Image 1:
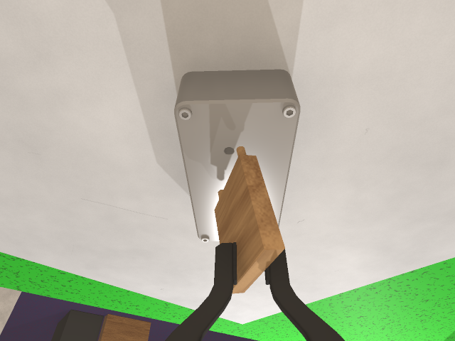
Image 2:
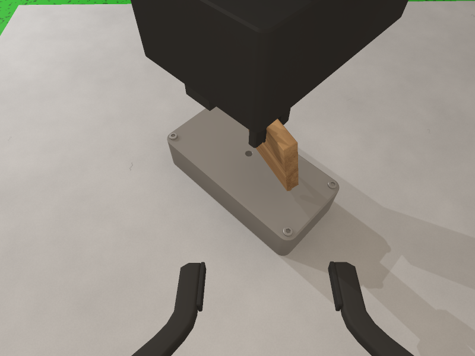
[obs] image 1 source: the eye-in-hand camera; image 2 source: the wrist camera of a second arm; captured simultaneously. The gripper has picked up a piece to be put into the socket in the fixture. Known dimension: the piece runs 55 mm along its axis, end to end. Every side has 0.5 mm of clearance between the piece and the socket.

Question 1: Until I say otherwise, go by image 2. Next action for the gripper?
Swing the piece's tail end 8.8° right and 5.4° away from the camera, pivoting on its leading end. Twist it 17.7° counterclockwise, as seen from its tail end. Move the piece 5.4 mm left and 4.0 mm away from the camera. Then push it straight in.
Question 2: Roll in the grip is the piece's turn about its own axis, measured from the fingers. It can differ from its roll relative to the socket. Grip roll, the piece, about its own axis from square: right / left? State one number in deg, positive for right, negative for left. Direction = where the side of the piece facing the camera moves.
-18.5
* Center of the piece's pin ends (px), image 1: (230, 171)
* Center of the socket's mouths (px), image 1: (229, 174)
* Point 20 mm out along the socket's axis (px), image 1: (229, 202)
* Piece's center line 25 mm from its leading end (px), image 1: (238, 211)
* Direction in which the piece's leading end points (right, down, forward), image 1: [-0.16, -0.76, 0.63]
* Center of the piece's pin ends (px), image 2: (274, 169)
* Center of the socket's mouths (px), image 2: (267, 167)
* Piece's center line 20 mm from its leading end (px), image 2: (272, 153)
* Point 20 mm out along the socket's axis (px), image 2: (269, 149)
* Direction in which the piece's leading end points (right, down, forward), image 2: [0.16, 0.48, 0.86]
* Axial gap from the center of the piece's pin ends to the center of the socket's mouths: 4.3 mm
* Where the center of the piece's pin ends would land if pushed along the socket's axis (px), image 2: (274, 173)
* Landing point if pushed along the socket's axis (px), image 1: (230, 165)
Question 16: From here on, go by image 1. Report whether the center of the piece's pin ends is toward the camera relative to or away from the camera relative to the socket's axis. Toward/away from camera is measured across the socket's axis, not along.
Toward
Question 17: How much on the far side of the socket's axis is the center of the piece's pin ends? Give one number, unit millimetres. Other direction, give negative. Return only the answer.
-6.7
